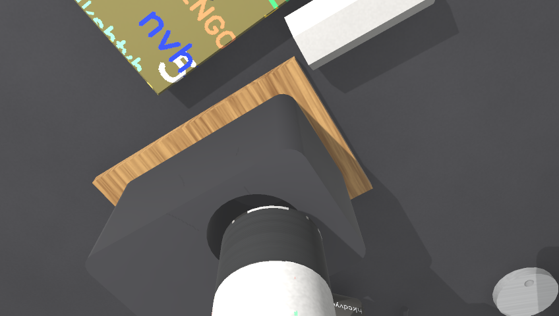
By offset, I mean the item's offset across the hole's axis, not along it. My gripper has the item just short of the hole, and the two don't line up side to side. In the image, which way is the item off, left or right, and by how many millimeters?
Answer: Right, 4 mm
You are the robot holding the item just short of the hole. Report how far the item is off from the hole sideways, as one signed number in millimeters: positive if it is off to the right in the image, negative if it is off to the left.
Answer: +4 mm
